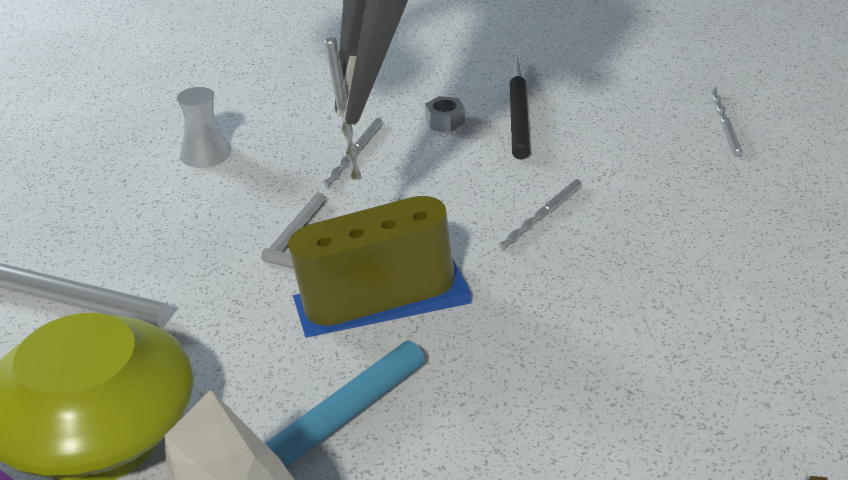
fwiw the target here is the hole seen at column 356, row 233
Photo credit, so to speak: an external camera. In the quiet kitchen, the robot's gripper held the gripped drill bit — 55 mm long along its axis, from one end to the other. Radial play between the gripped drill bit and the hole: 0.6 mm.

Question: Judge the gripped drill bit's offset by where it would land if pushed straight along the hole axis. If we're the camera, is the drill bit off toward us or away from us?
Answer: away from us
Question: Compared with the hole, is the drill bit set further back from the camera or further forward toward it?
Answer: Further back
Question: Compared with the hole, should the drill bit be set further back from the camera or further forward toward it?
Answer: Further forward
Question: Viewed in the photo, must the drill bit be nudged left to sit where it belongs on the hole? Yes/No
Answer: Yes
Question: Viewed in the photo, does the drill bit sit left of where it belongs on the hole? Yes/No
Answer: No
